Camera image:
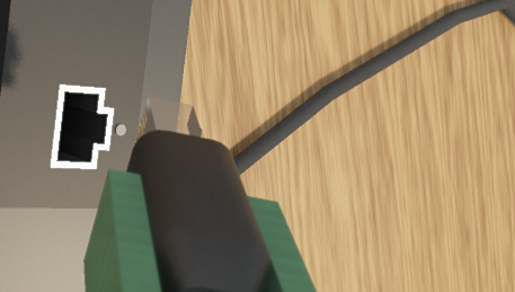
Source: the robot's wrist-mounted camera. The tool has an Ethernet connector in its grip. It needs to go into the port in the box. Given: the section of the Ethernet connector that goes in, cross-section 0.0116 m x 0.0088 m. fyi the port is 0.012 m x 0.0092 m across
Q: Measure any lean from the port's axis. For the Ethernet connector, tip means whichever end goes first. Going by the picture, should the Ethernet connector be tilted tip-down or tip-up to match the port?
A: tip-down
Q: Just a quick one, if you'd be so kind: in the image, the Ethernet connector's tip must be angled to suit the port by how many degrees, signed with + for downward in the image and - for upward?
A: +25°
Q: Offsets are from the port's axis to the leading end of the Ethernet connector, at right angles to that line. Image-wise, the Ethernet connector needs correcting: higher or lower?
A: Lower
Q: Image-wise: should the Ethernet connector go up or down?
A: Down
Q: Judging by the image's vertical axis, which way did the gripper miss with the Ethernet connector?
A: Up
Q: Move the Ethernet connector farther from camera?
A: Yes
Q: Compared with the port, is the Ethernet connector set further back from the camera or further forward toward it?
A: Further forward
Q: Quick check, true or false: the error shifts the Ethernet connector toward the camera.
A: True
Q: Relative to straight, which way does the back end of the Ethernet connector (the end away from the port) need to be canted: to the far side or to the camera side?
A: Far side
